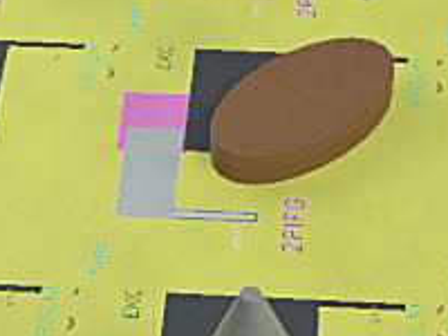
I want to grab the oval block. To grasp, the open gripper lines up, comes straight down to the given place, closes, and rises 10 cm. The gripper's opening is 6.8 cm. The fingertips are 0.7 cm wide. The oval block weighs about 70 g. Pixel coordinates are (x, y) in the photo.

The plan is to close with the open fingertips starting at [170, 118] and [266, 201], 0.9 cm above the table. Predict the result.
It slips out as the fingers close.
